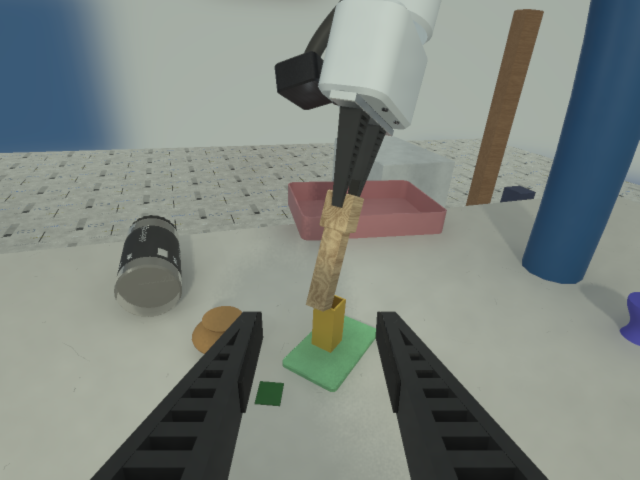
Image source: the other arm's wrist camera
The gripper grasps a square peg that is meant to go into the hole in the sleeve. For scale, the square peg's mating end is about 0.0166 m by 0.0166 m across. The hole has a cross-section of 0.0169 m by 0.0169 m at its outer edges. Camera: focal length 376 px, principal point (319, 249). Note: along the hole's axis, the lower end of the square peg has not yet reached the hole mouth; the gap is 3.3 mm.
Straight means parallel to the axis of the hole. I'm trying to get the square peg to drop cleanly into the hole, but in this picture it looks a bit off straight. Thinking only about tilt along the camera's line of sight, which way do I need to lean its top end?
Toward the camera
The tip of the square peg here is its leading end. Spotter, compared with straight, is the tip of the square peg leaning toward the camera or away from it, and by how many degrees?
Toward the camera, 19°
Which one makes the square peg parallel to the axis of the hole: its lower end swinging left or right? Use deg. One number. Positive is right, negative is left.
10
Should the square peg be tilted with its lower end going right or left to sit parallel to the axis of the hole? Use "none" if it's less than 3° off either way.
Right
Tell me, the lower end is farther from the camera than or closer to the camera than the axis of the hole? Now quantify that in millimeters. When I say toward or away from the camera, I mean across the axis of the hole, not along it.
Closer, 14 mm
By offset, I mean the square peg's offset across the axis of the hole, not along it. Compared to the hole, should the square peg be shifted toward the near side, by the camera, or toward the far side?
Toward the far side, 14 mm.
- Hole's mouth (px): (330, 300)
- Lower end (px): (318, 306)
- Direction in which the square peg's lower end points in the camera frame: [-0.23, 0.96, 0.15]
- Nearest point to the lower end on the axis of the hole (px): (330, 297)
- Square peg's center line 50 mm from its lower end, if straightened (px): (321, 254)
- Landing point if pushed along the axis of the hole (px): (318, 309)
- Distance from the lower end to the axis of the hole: 17 mm
